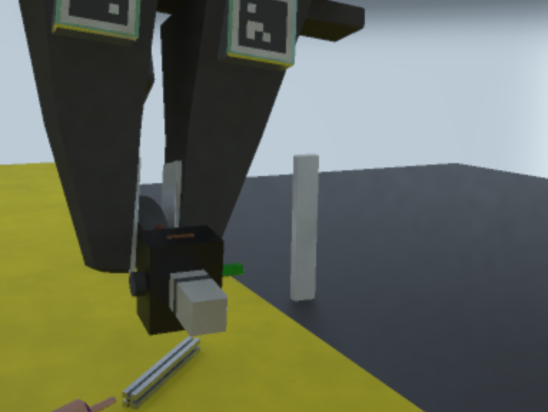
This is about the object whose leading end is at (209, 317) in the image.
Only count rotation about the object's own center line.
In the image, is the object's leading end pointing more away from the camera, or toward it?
Toward

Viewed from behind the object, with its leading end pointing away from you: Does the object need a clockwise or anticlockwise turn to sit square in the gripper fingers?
Anticlockwise
